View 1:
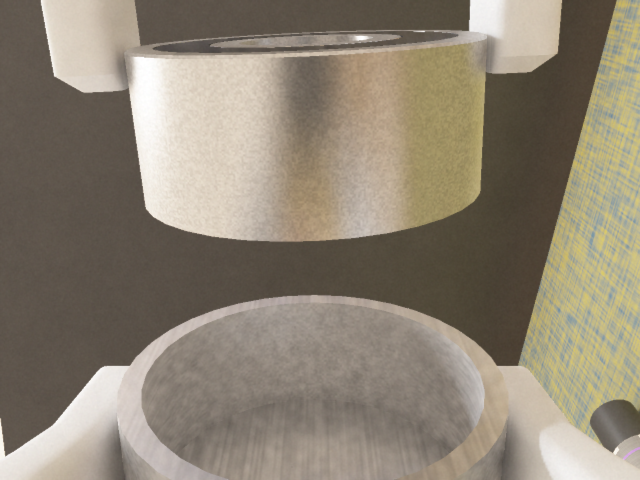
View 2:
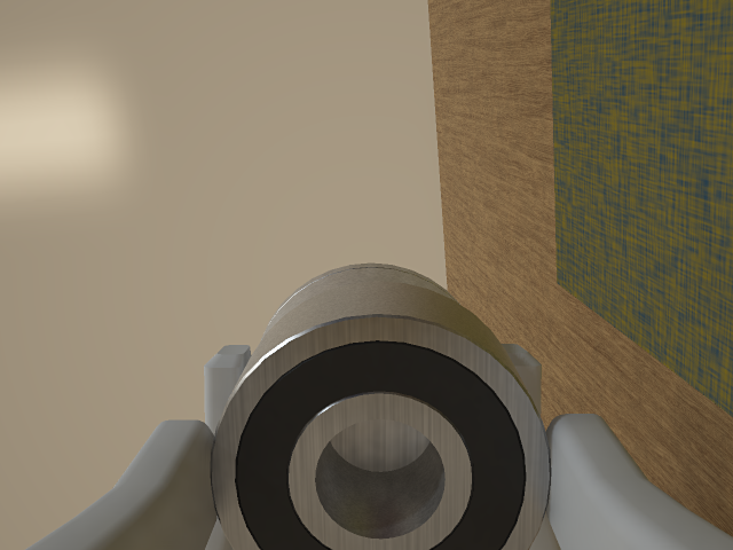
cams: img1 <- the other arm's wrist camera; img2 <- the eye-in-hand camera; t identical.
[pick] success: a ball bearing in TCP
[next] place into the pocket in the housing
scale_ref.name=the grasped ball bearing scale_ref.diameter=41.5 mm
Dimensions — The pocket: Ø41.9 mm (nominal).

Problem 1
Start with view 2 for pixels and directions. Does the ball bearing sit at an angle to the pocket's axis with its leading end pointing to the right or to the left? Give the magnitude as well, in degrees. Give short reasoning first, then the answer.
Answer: Leading end at [379, 421]
10 mm back along its center line: [379, 452]
If it were straight, that would be at [383, 451]
The difference has a component of 3.3 px to the left
At about 7.62 px/mm, that's 3.3 / 7.62 = 0.4 mm
Its back end leans asin(0.4 / 10) = 2° that way, so its leading end points to the right
Final answer: 2 degrees right
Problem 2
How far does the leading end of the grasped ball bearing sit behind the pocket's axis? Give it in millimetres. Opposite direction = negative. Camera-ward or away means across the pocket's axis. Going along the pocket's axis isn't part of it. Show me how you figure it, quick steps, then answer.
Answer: View 2: leading end at [379, 421], pocket at [374, 419]
View 1: leading end at [312, 184], pocket at [313, 374]
Let g be the gap along the axis, d the offset away from view 2's camera, and s the offset to the right in view 2
s ≈ 0.8 mm
In view 2 it looks 0.3 mm out along the axis: 0.39 g + 0.92 d - 0.01 s = 0.3
In view 1 it looks 23.6 mm out along the axis: 0.85 g - 0.52 d + 0.05 s = 23.6
Solving: g = 22.2 mm, d = -9.1 mm
Final answer: -9.1
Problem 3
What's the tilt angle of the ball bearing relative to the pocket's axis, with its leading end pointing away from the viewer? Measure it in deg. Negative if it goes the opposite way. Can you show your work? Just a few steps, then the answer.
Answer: If it were straight, the ball bearing would be seen about 23° from end-on
It's seen about 23° from end-on
Its back end leans 23 - 23 = 0°
Final answer: 0
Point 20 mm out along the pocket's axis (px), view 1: [312, 222]
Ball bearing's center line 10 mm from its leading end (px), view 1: [308, 104]
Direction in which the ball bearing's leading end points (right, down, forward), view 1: [0.04, 0.94, 0.35]
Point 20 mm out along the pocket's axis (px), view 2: [379, 472]
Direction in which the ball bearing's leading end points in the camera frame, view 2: [0.02, -0.21, 0.98]
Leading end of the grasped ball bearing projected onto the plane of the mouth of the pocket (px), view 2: [374, 370]
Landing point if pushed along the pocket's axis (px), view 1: [313, 339]
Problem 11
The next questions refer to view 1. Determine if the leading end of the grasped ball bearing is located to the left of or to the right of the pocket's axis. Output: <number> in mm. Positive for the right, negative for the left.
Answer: 0.0
